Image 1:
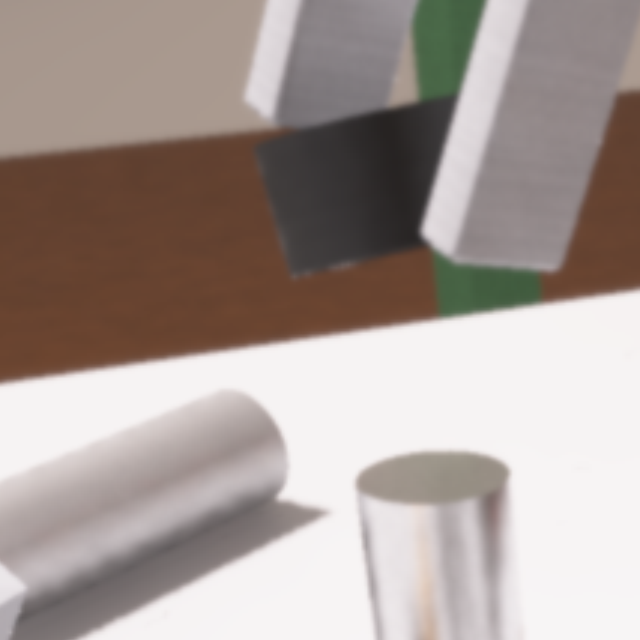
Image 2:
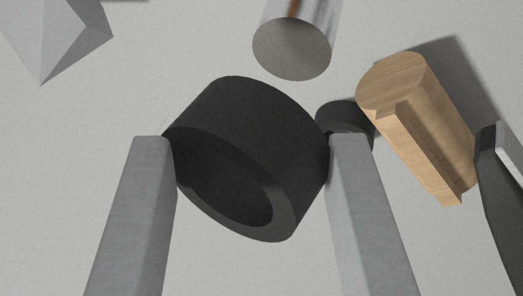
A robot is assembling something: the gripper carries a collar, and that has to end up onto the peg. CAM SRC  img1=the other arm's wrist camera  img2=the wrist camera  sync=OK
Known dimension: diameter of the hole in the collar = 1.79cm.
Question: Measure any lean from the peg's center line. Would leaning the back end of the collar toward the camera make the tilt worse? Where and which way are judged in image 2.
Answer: No
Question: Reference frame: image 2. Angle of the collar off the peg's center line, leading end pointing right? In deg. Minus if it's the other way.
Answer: 18
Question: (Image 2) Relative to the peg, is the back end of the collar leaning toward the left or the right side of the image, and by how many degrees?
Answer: Toward the left side, 18 degrees
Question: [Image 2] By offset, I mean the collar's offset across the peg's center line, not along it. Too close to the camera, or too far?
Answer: Too close.
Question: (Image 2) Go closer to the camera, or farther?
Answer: Farther.
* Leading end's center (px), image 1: [418, 248]
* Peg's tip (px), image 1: [433, 476]
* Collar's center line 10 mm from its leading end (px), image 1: [390, 145]
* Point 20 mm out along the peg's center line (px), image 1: [413, 287]
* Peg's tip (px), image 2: [291, 51]
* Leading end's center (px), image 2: [265, 135]
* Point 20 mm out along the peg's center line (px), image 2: [269, 124]
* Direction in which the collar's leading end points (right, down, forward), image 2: [0.51, -0.67, 0.53]
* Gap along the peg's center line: 23.7 mm
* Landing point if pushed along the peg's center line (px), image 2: [291, 47]
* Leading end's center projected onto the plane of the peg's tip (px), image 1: [441, 474]
